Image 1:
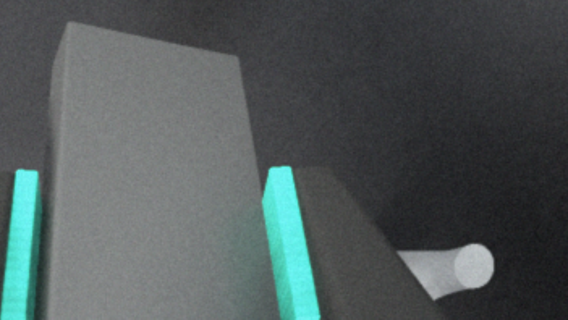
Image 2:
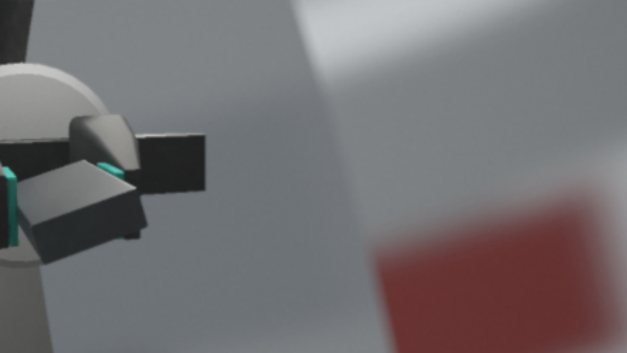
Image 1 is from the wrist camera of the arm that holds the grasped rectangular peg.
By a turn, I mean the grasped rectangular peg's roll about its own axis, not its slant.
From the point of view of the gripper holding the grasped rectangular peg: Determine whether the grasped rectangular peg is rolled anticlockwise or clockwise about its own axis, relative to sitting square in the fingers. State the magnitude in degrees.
clockwise, 16°
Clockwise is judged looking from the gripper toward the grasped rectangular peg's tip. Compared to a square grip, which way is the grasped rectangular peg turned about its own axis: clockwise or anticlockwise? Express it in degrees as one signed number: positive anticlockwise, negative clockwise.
-16
